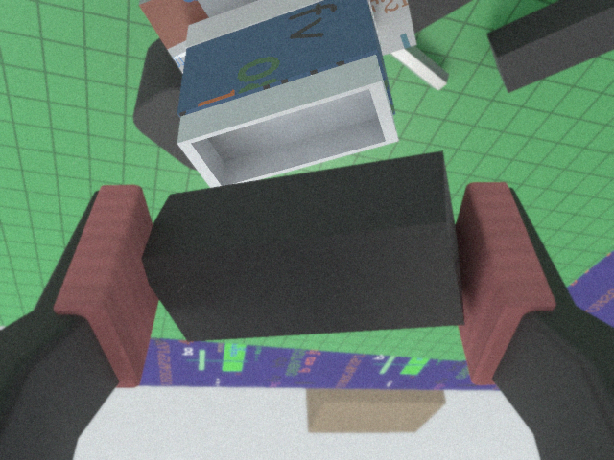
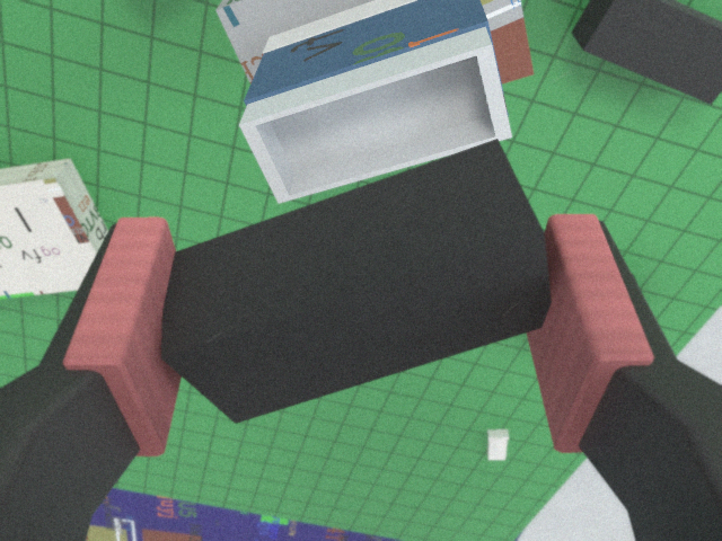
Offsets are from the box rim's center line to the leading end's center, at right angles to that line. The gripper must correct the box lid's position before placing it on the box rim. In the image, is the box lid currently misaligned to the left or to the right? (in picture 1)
To the right

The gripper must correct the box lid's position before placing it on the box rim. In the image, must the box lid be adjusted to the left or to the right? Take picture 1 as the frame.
To the left

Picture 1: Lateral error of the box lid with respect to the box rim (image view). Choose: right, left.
Right

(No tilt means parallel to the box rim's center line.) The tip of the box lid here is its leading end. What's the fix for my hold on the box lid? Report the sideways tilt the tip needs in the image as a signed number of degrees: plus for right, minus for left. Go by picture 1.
-12°

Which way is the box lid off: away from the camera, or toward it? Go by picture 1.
toward

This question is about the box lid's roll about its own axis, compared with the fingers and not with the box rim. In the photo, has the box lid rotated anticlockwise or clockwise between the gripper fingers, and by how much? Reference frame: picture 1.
It has rotated 17° anticlockwise between the fingers.

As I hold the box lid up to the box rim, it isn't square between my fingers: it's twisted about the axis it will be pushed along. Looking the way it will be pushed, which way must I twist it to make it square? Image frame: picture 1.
Clockwise

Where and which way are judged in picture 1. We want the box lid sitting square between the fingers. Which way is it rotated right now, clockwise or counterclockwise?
Right now it's rotated counterclockwise, by 17°.

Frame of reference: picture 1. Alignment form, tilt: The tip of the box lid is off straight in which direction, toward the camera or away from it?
The tip is off straight by 12° away from the camera.

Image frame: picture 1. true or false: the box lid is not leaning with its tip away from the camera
false

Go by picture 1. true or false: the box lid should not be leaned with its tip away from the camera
true
